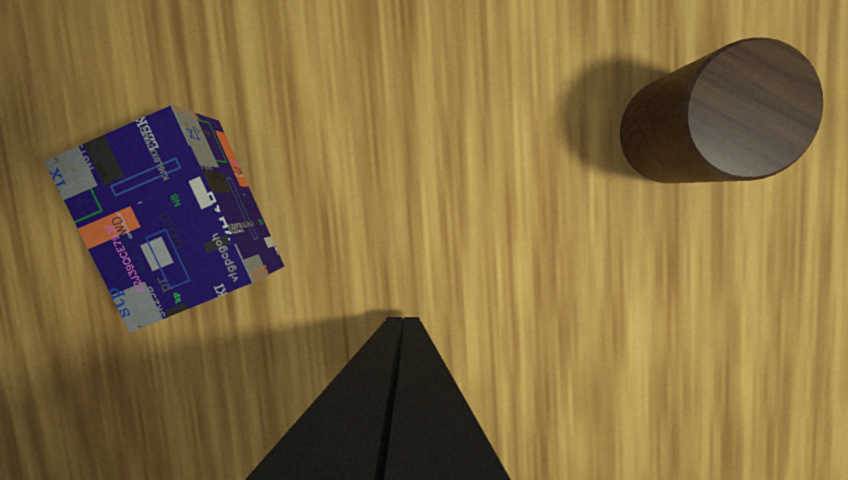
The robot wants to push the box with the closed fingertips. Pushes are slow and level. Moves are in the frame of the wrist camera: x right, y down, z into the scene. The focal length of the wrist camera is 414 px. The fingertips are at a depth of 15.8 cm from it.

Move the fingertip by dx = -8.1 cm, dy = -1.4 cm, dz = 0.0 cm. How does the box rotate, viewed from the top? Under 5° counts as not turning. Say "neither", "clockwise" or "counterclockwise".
clockwise

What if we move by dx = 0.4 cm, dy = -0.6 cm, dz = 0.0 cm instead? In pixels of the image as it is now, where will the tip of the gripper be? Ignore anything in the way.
(412, 311)
